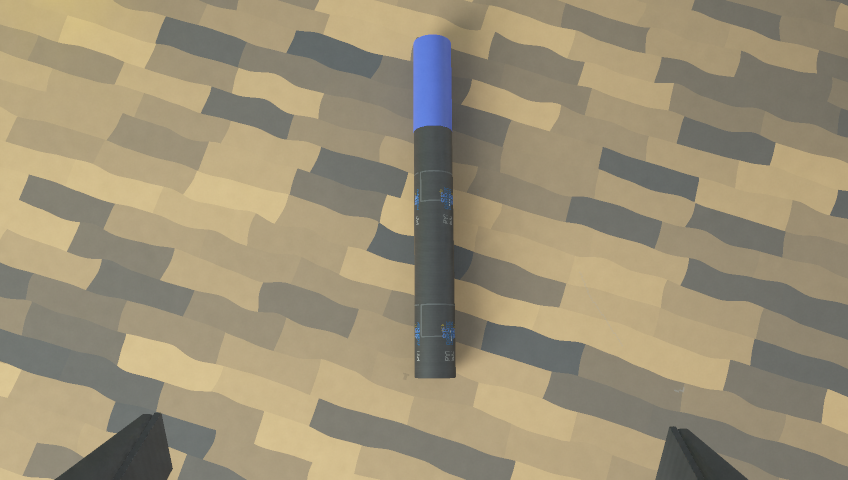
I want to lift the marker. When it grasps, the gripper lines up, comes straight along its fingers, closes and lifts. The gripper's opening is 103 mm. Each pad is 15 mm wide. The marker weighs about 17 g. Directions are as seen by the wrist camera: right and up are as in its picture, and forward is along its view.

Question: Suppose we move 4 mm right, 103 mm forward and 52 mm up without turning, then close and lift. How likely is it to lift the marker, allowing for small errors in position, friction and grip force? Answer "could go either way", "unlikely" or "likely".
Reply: unlikely

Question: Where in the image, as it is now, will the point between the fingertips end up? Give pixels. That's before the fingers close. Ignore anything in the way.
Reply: [430, 218]

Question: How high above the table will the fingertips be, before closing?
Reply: 19 mm

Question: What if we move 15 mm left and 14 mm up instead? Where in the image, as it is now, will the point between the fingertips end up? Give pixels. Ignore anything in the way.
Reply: [342, 381]

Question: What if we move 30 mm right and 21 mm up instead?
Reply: [560, 347]

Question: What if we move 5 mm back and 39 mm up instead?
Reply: [414, 259]

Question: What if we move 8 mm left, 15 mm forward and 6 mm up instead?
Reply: [381, 399]

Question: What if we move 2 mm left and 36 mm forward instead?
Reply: [409, 399]

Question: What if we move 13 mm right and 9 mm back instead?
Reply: [483, 463]
